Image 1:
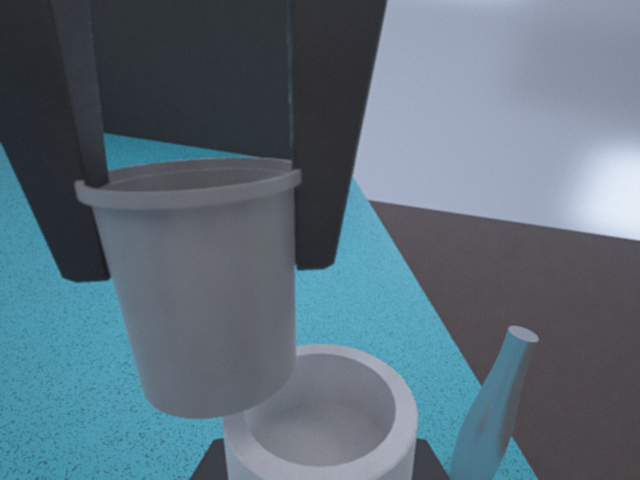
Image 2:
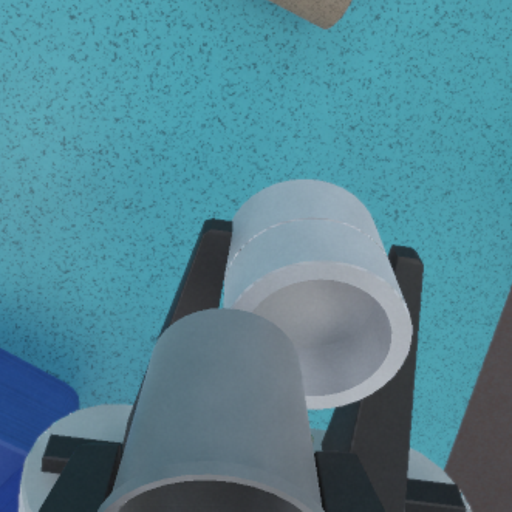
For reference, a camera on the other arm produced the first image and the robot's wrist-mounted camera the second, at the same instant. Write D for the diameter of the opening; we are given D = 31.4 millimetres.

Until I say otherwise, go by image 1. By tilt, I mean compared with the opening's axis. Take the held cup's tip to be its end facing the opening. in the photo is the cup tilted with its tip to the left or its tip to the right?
right
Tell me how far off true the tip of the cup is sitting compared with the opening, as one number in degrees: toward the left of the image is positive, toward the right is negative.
-2°
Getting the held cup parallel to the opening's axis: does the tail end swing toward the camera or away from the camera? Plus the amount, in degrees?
toward, 2 deg
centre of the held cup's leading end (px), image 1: [222, 363]
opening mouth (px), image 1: [320, 400]
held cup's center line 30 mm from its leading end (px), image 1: [202, 216]
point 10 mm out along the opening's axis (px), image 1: [320, 360]
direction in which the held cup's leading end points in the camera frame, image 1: [0.03, 0.95, 0.32]
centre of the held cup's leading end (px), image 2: [225, 370]
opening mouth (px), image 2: [317, 340]
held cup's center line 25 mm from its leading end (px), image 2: [217, 484]
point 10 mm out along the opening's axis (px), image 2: [323, 376]
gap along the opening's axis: 10 mm
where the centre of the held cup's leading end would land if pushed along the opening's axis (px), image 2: [226, 333]
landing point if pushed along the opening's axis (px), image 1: [226, 404]
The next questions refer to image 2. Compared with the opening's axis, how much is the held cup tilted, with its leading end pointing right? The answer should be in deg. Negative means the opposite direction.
1
